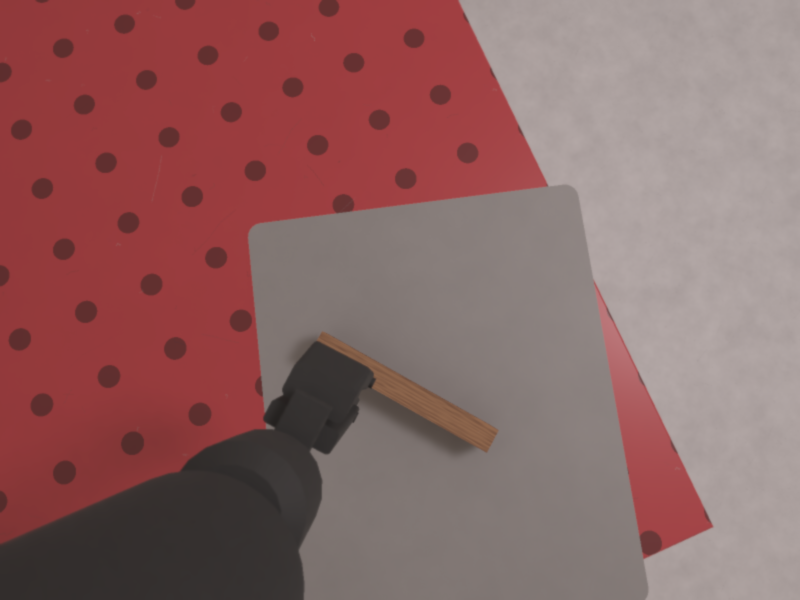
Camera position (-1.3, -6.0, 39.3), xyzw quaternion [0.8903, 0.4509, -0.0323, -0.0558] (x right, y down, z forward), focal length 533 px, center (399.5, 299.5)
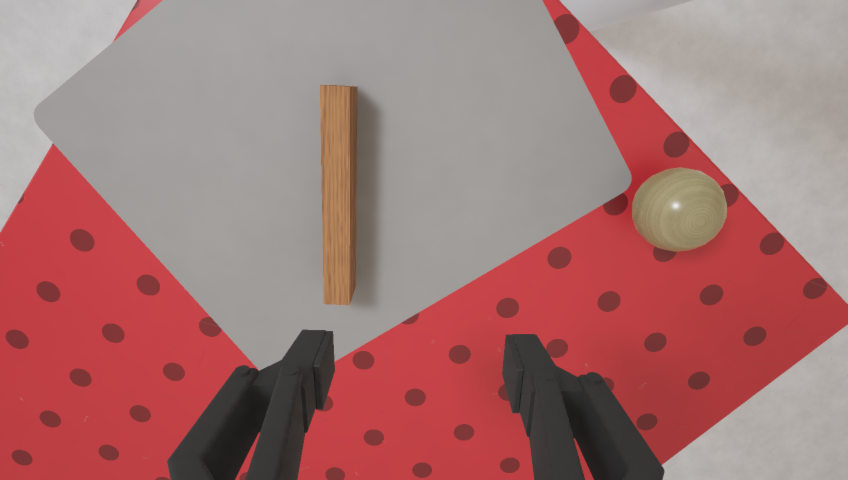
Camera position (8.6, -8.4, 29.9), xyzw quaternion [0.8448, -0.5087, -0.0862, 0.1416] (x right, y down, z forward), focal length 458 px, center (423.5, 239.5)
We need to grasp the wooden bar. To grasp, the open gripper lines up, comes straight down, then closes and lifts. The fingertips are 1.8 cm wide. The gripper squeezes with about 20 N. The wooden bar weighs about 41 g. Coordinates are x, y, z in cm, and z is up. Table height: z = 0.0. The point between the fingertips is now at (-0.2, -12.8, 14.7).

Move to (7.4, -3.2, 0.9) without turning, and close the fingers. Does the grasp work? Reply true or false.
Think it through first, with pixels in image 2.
Open fingertips: (282, 55) and (392, 58)
Their height above the table: 0.9 cm
Way in: clear.
Between the pads: nothing. They close 0.7 cm to the side of it.
Answer: false

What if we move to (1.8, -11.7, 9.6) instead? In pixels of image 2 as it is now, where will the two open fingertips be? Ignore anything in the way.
(351, 250) and (488, 253)

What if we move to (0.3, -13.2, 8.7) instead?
(369, 281) and (497, 284)

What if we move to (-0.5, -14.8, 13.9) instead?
(379, 366) and (537, 369)

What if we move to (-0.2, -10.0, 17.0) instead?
(243, 355) and (441, 358)
